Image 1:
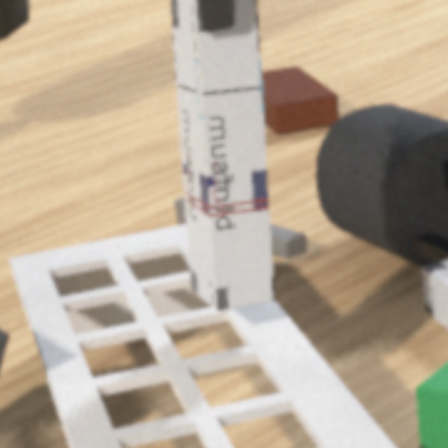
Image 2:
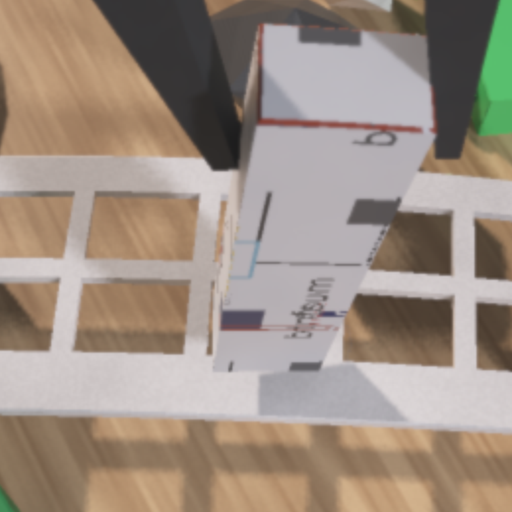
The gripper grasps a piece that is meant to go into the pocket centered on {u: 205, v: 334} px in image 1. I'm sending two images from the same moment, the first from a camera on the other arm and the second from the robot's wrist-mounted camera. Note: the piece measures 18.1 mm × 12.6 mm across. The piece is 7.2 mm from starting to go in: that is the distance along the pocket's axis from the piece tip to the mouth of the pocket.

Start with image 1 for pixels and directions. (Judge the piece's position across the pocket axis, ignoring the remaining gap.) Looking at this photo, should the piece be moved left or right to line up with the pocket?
It should be moved left.
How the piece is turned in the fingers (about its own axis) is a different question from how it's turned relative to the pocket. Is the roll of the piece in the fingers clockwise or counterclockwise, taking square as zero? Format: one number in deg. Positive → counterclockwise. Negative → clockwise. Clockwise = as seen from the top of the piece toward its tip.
3
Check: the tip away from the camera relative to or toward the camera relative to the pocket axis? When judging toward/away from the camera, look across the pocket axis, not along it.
away
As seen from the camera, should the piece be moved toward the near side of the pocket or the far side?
near
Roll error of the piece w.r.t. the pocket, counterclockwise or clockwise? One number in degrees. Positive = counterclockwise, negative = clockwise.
5
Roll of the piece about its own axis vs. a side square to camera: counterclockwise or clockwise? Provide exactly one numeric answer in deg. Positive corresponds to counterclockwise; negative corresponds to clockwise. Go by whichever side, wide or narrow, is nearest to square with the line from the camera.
18
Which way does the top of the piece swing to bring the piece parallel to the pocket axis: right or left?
left
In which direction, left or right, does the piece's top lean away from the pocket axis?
right
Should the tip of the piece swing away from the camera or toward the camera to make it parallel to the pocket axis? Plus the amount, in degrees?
away, 6°
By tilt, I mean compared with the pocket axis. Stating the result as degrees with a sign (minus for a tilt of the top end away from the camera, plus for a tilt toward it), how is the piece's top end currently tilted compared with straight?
-6°
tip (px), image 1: [231, 296]
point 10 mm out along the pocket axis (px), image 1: [199, 291]
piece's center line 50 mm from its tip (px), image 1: [216, 61]
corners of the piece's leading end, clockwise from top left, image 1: [193, 291], [244, 283], [271, 302], [218, 311]
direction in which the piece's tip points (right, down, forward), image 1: [0.06, 0.96, 0.26]
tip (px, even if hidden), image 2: [265, 337]
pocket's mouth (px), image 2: [265, 319]
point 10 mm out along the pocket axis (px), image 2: [266, 294]
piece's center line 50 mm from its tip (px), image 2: [305, 202]
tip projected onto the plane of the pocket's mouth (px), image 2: [264, 354]
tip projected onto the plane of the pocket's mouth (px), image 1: [235, 327]
